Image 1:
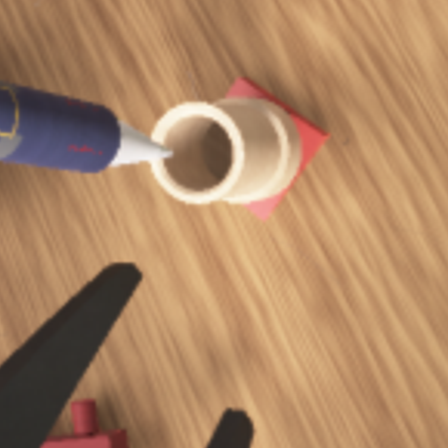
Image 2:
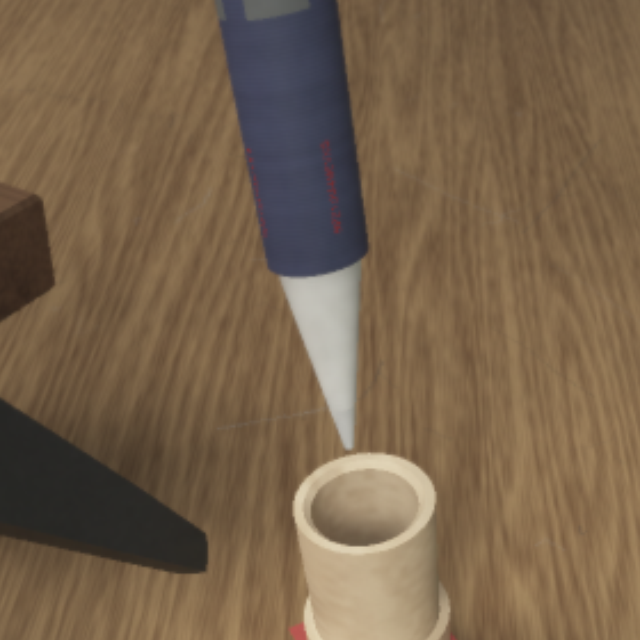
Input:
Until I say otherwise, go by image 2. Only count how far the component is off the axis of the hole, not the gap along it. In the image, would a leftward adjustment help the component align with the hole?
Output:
No
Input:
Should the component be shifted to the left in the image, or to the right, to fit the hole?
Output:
It should be shifted to the right.
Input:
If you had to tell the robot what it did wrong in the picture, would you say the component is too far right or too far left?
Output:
I'd say it's too far left.
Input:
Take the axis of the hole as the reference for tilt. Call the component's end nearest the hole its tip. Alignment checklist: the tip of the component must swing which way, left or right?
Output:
left
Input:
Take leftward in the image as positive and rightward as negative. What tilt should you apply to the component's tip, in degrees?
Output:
2°
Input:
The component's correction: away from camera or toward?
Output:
Toward the camera.
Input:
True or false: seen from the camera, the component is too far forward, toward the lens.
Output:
False
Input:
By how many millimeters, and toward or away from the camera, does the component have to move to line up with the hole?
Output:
1 mm toward the camera.
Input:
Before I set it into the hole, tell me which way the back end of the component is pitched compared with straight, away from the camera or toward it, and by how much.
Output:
Away from the camera by 10°
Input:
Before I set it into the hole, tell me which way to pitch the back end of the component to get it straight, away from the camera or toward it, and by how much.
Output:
Toward the camera by 10°
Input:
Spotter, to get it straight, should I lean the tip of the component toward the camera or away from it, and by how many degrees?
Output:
Away from the camera, 10°
